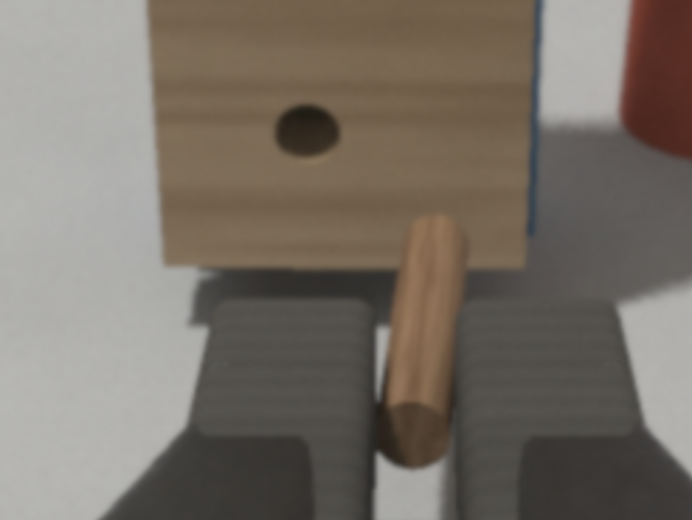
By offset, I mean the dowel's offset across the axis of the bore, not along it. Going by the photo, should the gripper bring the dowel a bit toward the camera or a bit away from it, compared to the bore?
A bit toward the camera, 5.0 mm.

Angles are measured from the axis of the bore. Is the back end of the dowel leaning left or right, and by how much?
Left, 4°

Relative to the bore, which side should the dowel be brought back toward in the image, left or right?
Left

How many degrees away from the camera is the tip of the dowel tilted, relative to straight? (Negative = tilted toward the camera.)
6°

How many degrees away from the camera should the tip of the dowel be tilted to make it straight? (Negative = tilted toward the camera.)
-6°
